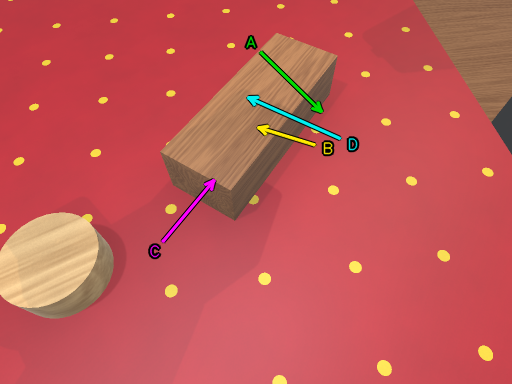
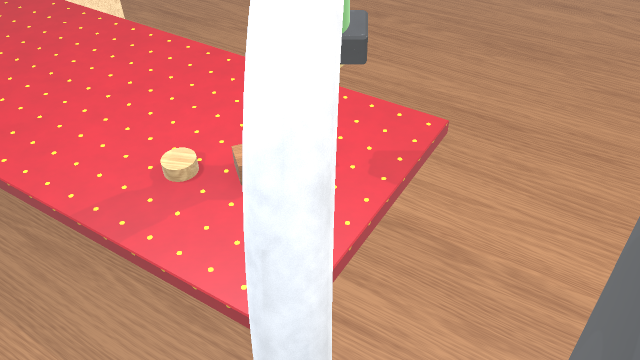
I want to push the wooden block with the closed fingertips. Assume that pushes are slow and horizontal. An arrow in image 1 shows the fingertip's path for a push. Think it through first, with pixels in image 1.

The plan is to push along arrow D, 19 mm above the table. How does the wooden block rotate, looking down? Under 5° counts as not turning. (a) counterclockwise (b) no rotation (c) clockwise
Center of mass: (257, 118)
Path: (339, 138) to (248, 97)
Looking along the push, its line passes 14 mm right of the center of mass.
Pushing on the right turns it counterclockwise.
Answer: a
